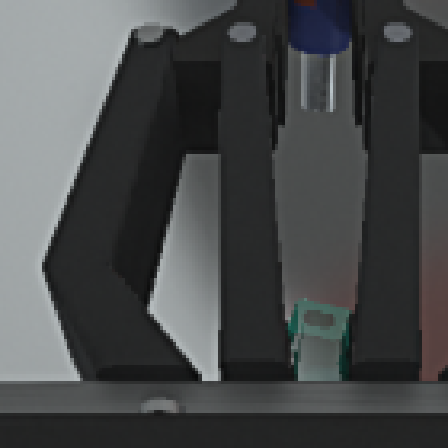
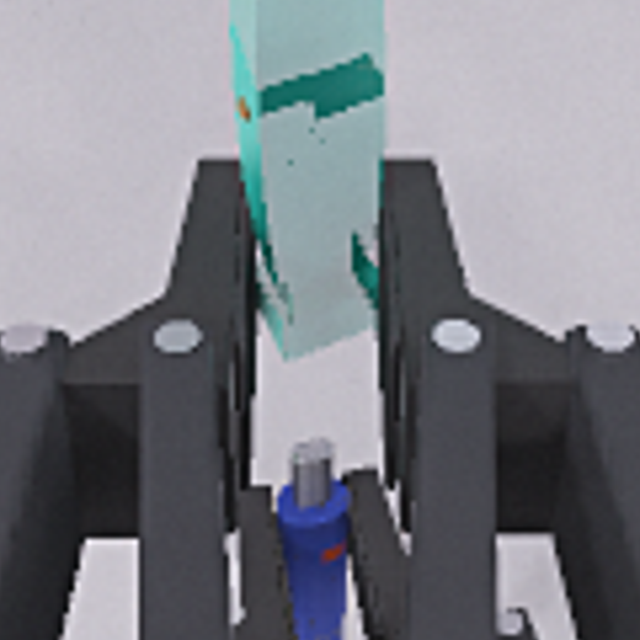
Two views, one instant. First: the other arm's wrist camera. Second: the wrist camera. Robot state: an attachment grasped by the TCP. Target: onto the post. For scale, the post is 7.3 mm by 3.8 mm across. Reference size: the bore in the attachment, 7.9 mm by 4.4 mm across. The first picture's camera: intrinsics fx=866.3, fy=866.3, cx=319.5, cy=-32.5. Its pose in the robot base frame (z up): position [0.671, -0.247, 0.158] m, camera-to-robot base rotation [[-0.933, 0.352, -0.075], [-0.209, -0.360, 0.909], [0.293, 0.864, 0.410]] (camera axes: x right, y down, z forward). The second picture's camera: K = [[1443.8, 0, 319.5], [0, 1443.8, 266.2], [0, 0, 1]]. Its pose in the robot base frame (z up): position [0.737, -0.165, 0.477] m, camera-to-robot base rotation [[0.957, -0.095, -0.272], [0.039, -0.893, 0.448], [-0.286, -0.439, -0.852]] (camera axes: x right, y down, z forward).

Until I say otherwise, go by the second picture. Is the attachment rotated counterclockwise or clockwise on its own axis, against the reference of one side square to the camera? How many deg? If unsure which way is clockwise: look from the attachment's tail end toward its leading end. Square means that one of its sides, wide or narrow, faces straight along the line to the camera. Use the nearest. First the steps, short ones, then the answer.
Across its leading end, its midline runs from [270, 333] to [365, 295]
Square to the camera, that would run from [265, 316] to [370, 312]
So it's rolled about 23° counterclockwise
So: Counterclockwise, 23°

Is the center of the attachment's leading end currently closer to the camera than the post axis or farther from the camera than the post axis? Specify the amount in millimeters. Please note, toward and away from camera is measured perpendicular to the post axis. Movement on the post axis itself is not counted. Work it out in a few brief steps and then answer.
The second picture: leading end at [318, 314], post at [312, 448]
The first picture: leading end at [318, 319], post at [317, 108]
Let g be the gap along the axis, d the offset away from the second picture's camera, and s the offset to the right in the second picture
s ≈ 1.0 mm
In the second picture it looks 17.0 mm out along the axis: 0.49 g + 0.87 d = 17.0
In the first picture it looks 50.2 mm out along the axis: 0.76 g - 0.64 d + 0.11 s = 50.2
Solving: g = 55.9 mm, d = -11.9 mm
So: Closer, 11.9 mm

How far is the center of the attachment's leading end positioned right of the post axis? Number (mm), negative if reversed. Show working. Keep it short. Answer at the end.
Leading end at [318, 314], post at [312, 448]
Gap along the axis ≈ 56.0 mm
Pushed straight on, it lands at [319, 513]
Its miss has a component of 6.4 px right
Scale that way ≈ 6.2 px/mm
Offset = 6.4 / 6.2 = 1.0 mm
So: 1.0

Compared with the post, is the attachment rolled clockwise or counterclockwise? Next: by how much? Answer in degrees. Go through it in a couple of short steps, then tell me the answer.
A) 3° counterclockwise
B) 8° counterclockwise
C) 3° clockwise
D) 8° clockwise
Across its leading end, its midline runs from [270, 333] to [365, 295]
Matched to the post, that would run from [267, 328] to [368, 300]
So it's rolled about 8° counterclockwise
So: B

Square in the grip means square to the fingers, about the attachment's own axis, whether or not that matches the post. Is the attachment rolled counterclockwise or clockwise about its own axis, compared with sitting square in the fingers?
Counterclockwise
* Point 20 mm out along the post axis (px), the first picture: [316, 175]
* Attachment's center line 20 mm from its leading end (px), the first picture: [319, 374]
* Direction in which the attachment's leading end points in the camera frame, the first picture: [-0.01, -0.88, -0.47]
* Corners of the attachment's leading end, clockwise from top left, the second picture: [254, 303], [349, 266], [382, 325], [286, 364]
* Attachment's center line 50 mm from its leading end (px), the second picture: [308, 54]
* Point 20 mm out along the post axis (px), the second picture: [311, 384]
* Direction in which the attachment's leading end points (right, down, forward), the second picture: [0.02, 0.54, 0.84]
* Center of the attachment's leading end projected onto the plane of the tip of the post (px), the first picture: [322, 145]
